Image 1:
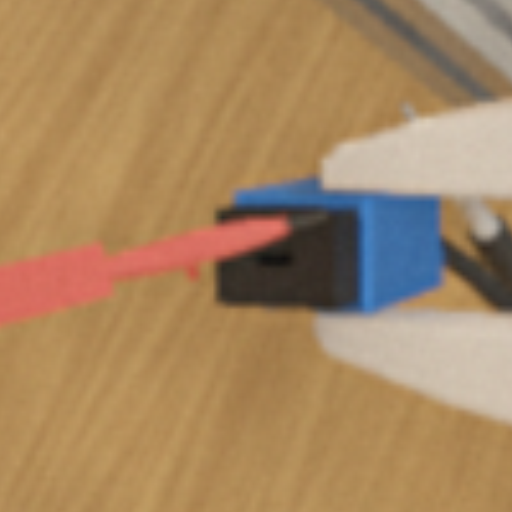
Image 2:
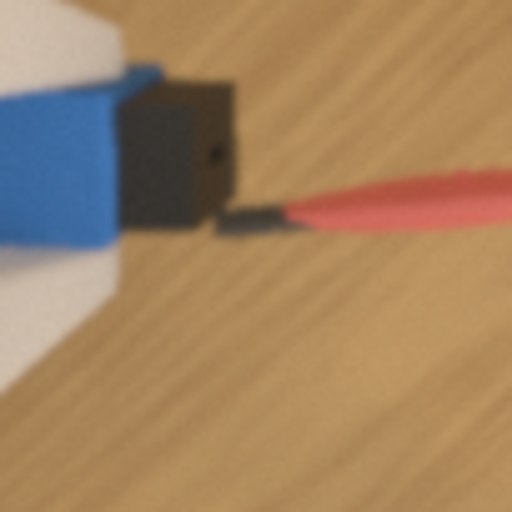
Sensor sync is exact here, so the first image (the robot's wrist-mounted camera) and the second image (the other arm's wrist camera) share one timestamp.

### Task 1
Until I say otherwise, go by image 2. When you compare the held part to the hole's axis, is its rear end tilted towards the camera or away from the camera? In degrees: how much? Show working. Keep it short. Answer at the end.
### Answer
If it were straight, the held part would be seen about 75° from end-on
It's seen about 88° from end-on
Its rear end leans 88 - 75 = 13° away from the camera, so its leading end points towards the camera
Answer: away, 13°
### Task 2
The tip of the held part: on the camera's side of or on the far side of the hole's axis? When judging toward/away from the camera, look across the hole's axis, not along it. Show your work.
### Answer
Image 2: leading end at (214, 223), hole at (216, 153)
Image 1: leading end at (315, 218), hole at (273, 259)
Let g be the gap along the axis, d the offset away from image 2's camera, and s the offset downward in image 2
s ≈ 6.9 mm
In image 2 it looks 0.0 mm out along the axis: 0.97 g + 0.26 d - 0.01 s = 0.0
In image 1 it looks -6.5 mm out along the axis: 0.42 g + 0.8 d - 0.43 s = -6.5
Solving: g = 1.5 mm, d = -5.2 mm
Answer: camera's side
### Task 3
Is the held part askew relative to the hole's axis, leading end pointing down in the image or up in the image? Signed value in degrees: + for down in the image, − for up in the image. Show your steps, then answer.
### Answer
Leading end at (214, 223)
20 mm back along its center line: (415, 203)
If it were straight, that would be at (414, 228)
The difference has a component of 24.1 px up in the image
At about 10.41 px/mm, that's 24.1 / 10.41 = 2.3 mm
Its rear end leans asin(2.3 / 20) = 7° that way, so its leading end points down in the image
Answer: 7
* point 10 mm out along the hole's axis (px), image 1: (240, 268)
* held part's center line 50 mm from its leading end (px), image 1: (30, 289)
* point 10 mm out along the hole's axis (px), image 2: (311, 155)
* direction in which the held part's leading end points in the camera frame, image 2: [-0.99, 0.08, -0.07]
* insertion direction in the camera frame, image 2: [-0.98, 0.01, 0.18]
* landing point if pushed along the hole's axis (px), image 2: (199, 222)
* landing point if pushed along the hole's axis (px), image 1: (320, 217)
